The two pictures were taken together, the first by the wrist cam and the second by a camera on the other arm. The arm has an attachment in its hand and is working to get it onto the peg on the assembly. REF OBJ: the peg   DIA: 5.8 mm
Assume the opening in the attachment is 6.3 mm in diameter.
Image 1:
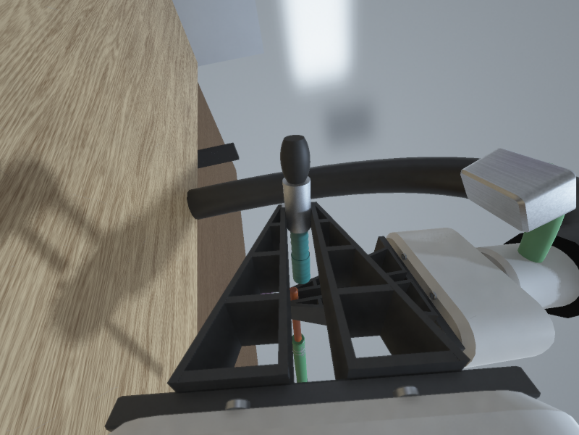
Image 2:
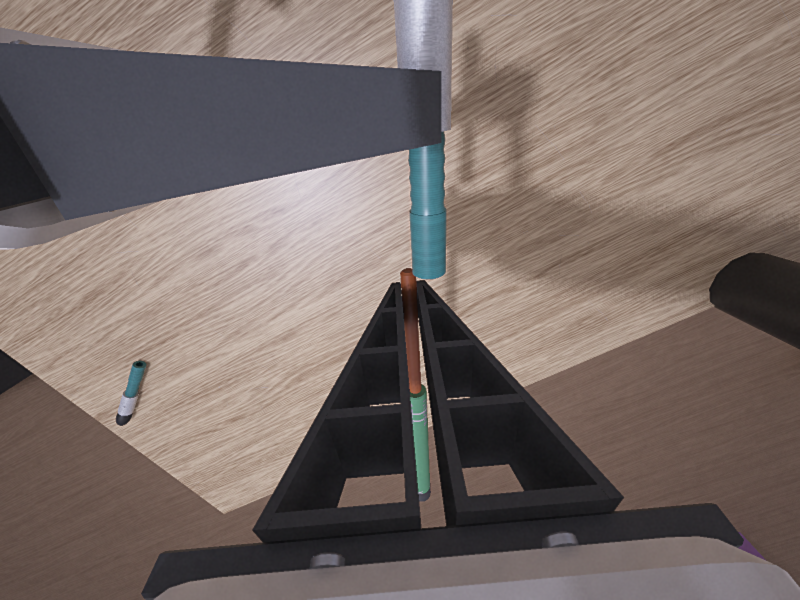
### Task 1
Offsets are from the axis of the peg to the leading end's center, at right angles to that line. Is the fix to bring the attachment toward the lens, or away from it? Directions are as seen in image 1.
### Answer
Toward the lens, 7.7 mm.
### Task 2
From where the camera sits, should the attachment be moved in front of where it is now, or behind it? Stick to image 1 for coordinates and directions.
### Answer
in front
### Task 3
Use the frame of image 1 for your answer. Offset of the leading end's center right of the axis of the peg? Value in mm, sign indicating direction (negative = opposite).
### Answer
+6.1
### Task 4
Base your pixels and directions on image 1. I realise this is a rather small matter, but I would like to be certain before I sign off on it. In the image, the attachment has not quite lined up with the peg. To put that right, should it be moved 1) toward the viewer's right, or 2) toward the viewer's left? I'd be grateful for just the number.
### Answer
2
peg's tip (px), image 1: [293, 289]
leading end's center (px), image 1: [301, 277]
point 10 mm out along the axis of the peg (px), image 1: [292, 279]
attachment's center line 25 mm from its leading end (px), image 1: [300, 249]
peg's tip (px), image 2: [407, 270]
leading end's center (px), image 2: [429, 272]
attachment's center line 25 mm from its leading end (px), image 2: [427, 198]
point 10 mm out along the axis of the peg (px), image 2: [406, 244]
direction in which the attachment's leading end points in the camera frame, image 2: [0.06, 0.85, 0.52]
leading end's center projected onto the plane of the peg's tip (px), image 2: [429, 277]
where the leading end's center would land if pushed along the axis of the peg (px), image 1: [301, 279]
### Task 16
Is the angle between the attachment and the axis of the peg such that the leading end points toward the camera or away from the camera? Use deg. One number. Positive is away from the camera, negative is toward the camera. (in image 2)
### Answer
0
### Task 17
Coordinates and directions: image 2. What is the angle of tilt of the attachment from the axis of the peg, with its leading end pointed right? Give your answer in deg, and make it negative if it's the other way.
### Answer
0
